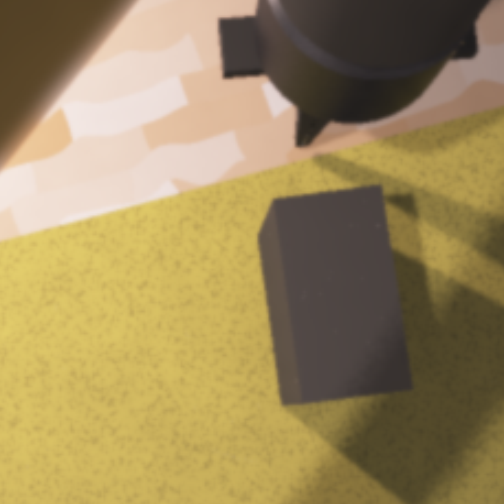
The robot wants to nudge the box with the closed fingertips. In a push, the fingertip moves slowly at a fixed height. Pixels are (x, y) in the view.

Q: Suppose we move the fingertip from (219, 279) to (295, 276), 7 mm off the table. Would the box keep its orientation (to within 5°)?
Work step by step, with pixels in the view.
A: In the view, it goes mostly right.
The center of mass is at (326, 304). Projected to the push's height, it's at (316, 312).
The push's line passes above the center of mass.
Pushing right, above the center of mass, turns it clockwise.
Answer: No.
